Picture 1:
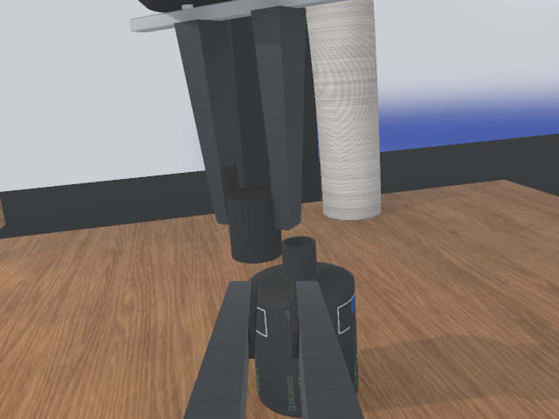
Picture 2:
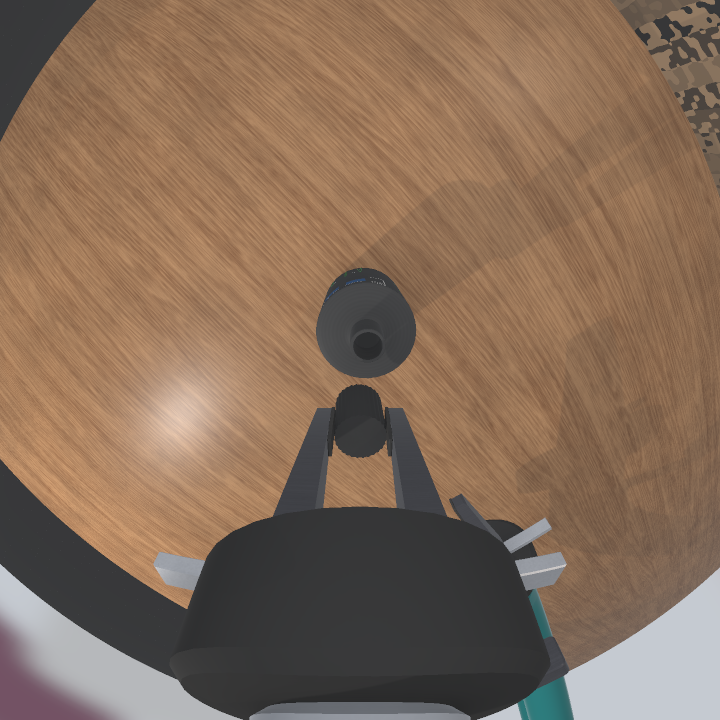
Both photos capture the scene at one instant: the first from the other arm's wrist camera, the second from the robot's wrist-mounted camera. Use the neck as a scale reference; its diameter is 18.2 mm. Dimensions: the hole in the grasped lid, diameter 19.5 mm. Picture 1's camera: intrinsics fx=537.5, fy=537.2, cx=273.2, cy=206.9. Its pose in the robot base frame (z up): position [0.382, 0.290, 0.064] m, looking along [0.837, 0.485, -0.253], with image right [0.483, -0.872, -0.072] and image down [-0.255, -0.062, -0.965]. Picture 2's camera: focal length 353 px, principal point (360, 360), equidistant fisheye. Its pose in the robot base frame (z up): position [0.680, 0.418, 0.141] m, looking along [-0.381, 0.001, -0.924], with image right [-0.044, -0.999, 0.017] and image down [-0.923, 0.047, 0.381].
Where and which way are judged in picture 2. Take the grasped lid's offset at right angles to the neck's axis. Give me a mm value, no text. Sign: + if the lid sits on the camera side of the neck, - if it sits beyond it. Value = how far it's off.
-31.4

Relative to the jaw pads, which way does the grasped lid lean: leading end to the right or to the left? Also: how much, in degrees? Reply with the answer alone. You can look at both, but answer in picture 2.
2.1° left

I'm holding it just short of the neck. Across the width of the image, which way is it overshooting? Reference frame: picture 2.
To the left.

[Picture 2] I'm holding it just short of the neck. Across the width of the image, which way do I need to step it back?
To the right.
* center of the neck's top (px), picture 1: (298, 241)
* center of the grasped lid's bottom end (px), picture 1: (257, 254)
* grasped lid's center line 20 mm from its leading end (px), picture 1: (254, 214)
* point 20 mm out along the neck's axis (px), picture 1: (295, 204)
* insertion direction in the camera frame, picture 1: [0.07, 0.96, 0.25]
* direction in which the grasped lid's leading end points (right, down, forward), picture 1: [0.06, 0.96, 0.27]
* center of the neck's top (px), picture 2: (367, 346)
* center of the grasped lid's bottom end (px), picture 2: (358, 404)
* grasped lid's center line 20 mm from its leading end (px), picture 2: (359, 425)
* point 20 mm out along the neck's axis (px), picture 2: (369, 361)
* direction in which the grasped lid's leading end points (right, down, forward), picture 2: [-0.04, -0.39, 0.92]
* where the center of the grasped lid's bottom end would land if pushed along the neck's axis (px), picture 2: (358, 401)
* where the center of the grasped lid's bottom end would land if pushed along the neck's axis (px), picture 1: (257, 260)

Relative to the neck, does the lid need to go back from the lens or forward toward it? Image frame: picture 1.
Back from the lens, 24.2 mm.
